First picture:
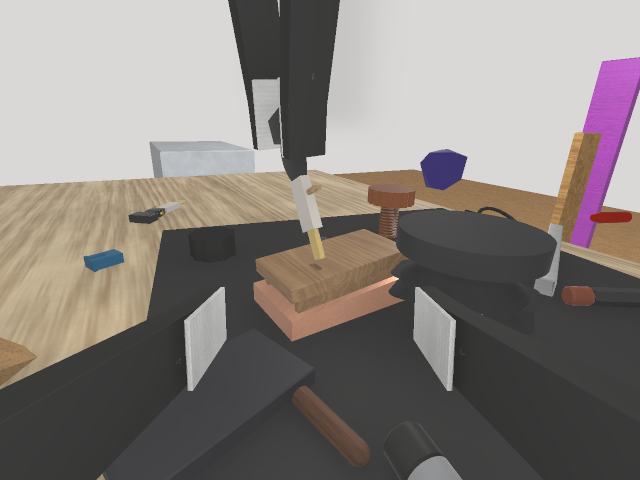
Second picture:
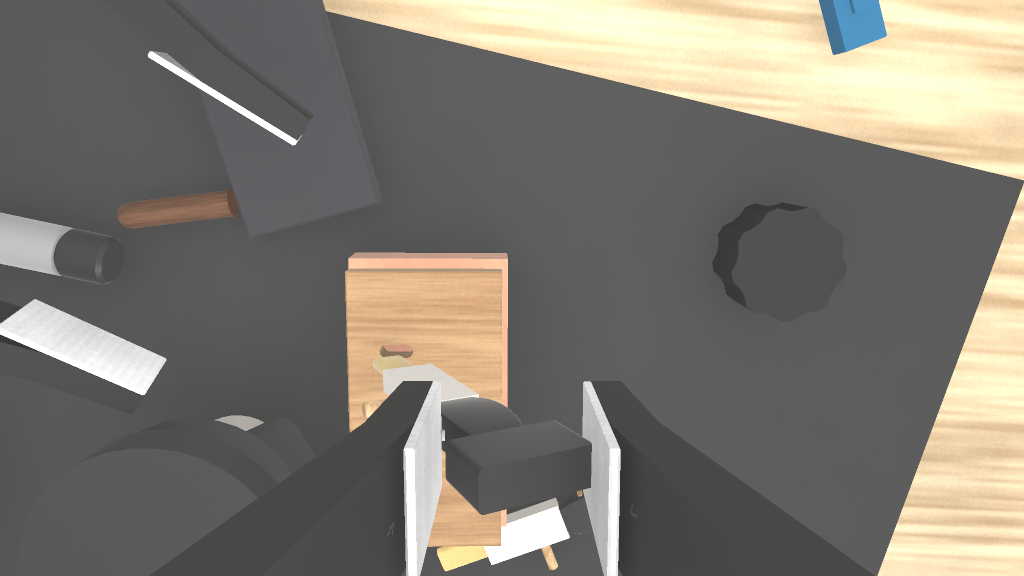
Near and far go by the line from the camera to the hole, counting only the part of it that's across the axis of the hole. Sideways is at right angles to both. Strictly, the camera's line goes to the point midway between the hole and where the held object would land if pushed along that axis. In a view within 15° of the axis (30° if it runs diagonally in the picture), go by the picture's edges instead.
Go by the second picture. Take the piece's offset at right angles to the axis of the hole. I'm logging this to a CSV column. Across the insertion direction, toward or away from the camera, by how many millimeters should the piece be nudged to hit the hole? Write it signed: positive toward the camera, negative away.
2

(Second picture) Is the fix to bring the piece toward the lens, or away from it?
Toward the lens, 2 mm.

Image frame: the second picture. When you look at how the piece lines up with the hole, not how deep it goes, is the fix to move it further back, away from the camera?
No

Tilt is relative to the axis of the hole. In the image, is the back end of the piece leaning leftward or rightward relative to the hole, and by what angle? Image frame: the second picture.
Rightward, 23.0°

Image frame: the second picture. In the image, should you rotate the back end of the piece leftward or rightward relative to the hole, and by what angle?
Leftward, 23.0°
